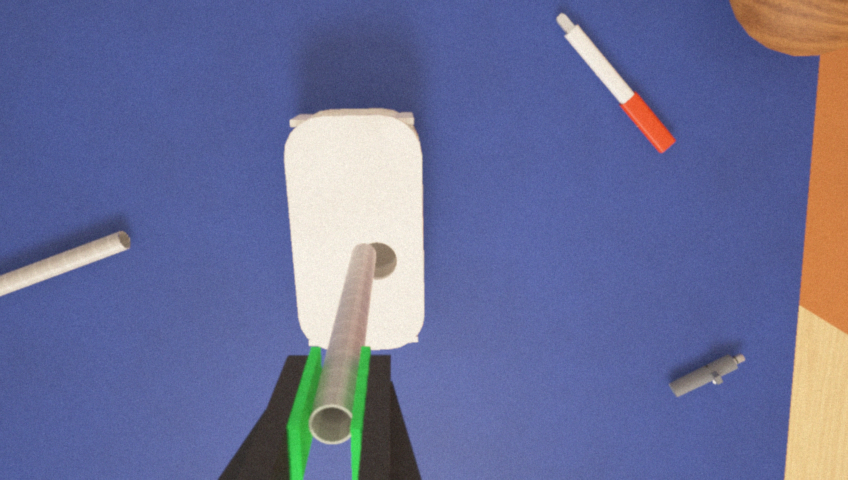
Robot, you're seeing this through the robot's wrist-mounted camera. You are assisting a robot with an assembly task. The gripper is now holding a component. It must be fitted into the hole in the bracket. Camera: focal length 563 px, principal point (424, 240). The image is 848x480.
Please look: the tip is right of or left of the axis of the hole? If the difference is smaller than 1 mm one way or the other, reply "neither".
left
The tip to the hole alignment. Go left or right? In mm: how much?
6.2 mm right
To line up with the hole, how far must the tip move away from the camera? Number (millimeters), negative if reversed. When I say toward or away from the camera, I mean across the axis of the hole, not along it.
18.6
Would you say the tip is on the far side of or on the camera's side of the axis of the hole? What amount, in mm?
18.6 mm to the camera's side
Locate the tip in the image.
(363, 254)
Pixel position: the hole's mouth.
(377, 261)
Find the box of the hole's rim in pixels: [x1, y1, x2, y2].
[357, 242, 397, 279]
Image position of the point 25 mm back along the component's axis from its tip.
(359, 277)
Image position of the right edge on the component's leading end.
(376, 256)
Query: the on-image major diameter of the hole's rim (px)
40
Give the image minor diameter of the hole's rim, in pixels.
37
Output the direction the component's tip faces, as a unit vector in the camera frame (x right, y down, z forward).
[-0.04, -0.30, 0.95]
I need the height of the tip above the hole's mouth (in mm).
45.6
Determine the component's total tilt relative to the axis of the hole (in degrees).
0.2
